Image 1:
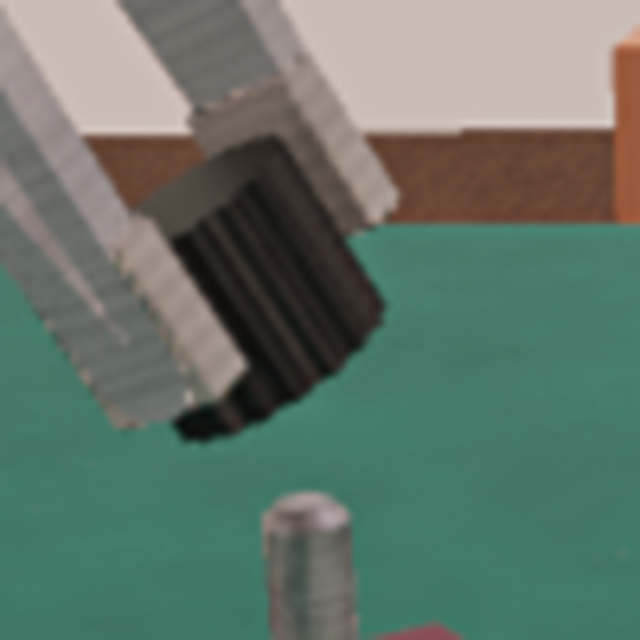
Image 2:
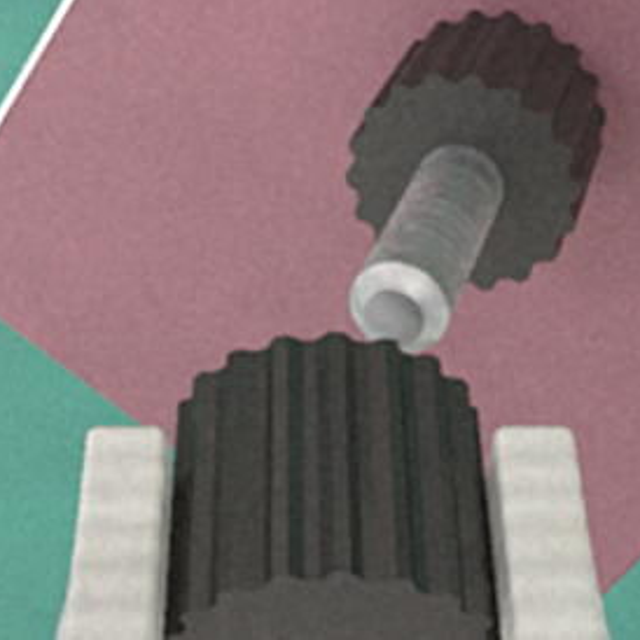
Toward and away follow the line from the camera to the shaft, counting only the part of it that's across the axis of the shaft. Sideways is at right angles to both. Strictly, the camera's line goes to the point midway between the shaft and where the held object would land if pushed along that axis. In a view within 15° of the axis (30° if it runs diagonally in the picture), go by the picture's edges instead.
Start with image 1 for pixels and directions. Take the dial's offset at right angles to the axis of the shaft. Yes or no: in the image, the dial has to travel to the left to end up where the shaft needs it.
No
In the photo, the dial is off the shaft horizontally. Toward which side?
The left side
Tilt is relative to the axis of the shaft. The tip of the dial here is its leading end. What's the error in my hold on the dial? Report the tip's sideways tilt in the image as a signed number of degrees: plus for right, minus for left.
28°
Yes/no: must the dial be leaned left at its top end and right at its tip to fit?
no
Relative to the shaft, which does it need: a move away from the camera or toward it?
toward
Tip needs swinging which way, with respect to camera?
Toward the camera.
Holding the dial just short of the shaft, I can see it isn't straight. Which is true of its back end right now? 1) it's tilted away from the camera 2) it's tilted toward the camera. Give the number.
2
